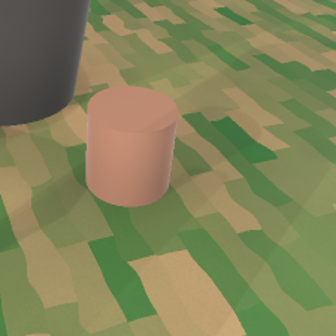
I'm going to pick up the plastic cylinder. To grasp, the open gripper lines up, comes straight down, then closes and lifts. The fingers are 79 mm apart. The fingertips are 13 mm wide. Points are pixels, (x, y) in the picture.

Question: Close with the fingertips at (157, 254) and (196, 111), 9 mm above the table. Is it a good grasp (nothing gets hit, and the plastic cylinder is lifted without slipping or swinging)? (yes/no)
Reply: no
